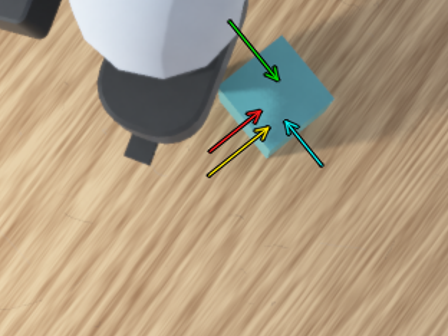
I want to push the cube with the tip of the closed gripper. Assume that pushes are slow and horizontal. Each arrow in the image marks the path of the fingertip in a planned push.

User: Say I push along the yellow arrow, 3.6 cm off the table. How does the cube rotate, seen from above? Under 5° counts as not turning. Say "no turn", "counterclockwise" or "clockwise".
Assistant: counterclockwise

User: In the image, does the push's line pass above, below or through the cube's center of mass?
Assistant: Below it

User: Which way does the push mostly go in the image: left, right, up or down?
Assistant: right
